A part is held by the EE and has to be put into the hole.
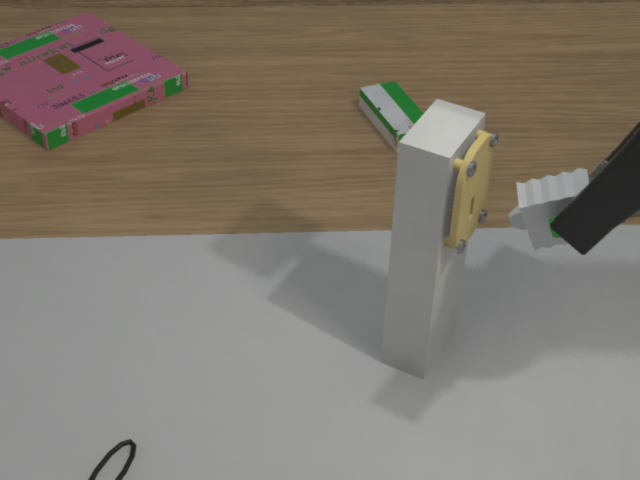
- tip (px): (510, 220)
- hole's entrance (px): (472, 207)
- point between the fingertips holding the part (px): (587, 214)
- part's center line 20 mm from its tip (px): (555, 210)
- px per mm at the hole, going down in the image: 2.2
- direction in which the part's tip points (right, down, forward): [-0.93, 0.21, 0.30]
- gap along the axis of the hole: 18.9 mm
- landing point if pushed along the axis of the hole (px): (471, 207)
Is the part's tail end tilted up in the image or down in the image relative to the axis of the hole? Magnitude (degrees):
up, 30.6°
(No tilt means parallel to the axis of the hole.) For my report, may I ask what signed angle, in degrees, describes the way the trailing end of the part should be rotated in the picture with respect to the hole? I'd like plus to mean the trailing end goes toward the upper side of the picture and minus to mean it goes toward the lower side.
-30.6°
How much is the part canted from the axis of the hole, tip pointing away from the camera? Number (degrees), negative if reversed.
-3.2
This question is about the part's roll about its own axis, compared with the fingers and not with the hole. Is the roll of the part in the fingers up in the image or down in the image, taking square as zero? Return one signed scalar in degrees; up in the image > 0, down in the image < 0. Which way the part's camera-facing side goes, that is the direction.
-20.2
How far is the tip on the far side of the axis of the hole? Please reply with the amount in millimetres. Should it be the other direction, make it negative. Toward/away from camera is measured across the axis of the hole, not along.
-1.5
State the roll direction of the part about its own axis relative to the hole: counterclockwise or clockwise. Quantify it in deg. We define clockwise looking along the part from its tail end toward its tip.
counterclockwise, 13.9°
